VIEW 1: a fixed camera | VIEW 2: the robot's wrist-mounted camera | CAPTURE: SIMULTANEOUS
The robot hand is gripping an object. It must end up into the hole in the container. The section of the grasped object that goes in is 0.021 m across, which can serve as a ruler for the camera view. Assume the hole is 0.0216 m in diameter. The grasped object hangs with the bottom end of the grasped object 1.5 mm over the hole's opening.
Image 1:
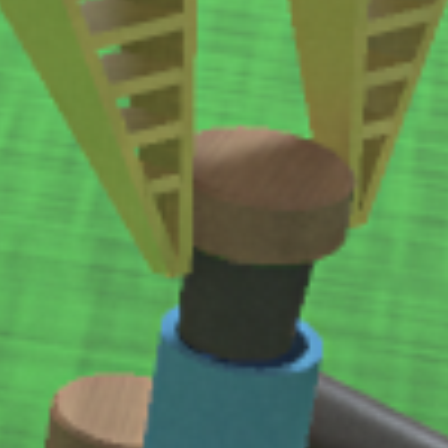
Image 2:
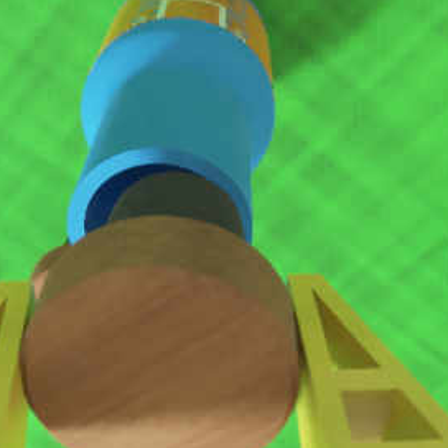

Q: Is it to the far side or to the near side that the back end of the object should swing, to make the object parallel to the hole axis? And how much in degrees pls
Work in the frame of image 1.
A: 0 deg

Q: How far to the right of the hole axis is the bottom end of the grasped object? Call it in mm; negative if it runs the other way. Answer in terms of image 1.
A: -1.1

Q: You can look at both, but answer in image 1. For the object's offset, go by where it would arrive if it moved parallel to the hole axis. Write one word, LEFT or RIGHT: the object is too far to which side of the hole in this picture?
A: LEFT

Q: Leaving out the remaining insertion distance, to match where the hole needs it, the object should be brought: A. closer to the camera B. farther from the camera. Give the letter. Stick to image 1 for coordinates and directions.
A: B
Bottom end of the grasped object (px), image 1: (235, 334)
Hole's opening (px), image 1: (241, 336)
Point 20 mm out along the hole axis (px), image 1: (260, 225)
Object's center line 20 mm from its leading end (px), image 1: (253, 223)
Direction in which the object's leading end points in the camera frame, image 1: [-0.07, 0.88, 0.46]
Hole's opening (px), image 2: (159, 230)
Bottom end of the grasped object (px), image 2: (176, 229)
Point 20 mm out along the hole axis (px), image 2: (145, 322)
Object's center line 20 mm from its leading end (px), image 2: (165, 322)
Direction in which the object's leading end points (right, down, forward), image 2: [0.04, -0.47, 0.88]
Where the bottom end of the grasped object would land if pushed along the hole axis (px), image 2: (176, 224)
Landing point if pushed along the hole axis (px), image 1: (233, 342)
